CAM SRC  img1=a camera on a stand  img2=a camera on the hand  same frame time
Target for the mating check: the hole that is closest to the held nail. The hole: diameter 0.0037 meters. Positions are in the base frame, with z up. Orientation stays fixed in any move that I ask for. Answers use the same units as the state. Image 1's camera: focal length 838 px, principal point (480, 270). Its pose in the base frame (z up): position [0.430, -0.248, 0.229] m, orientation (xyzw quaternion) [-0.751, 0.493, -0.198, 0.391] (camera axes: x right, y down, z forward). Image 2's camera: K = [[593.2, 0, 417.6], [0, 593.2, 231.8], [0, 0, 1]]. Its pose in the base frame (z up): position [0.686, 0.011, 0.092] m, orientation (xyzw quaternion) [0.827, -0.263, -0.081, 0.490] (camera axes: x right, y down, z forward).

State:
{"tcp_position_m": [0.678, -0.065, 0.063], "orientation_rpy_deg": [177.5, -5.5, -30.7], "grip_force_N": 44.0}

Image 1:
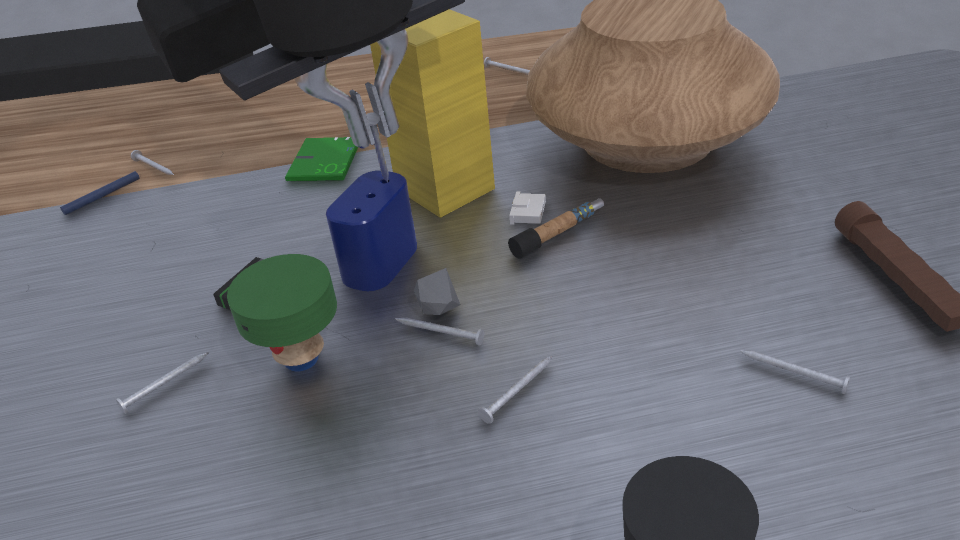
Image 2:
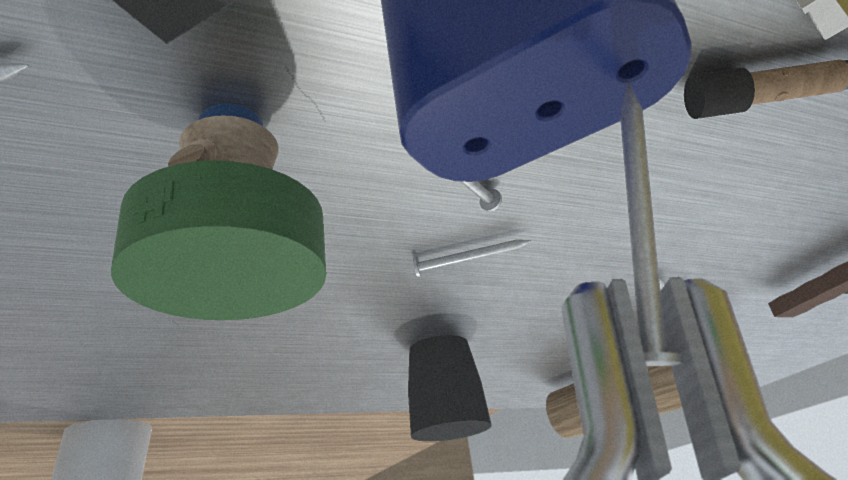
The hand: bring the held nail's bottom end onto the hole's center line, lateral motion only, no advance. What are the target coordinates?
[0.679, -0.063, 0.063]
